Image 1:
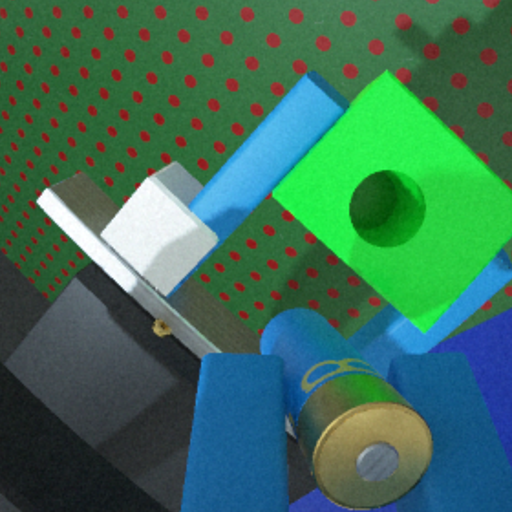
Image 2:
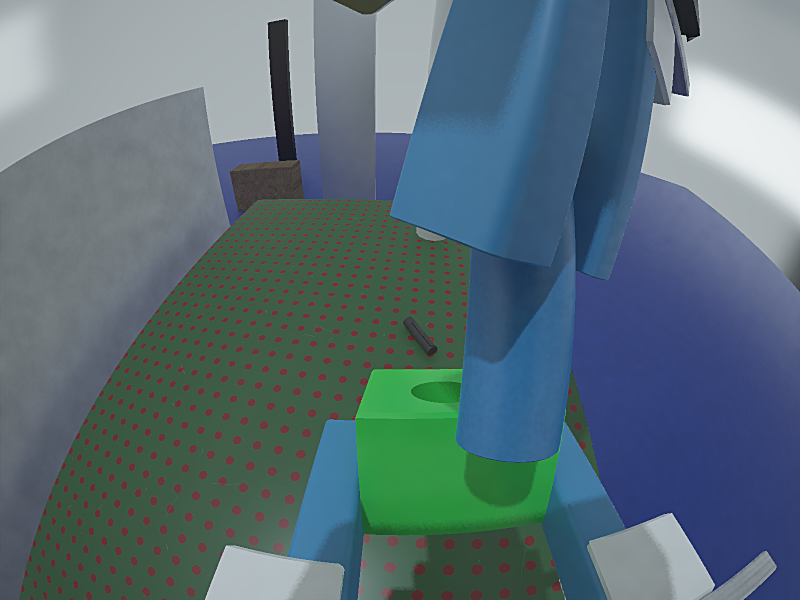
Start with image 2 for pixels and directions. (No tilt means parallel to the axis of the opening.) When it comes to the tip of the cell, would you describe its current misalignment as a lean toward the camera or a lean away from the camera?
Toward

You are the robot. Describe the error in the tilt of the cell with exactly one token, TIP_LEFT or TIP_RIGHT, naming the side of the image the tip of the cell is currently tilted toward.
TIP_LEFT

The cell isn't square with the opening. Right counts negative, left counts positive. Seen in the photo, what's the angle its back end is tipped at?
-3°

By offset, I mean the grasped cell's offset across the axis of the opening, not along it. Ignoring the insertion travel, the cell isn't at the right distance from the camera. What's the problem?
It's too close to the camera.

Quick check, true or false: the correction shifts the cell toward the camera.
False

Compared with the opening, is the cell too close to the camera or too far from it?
Too close

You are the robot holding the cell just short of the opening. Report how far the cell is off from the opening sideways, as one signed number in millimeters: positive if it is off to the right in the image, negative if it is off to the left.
+11.1 mm

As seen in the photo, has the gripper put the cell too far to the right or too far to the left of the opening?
It has put it too far to the right.
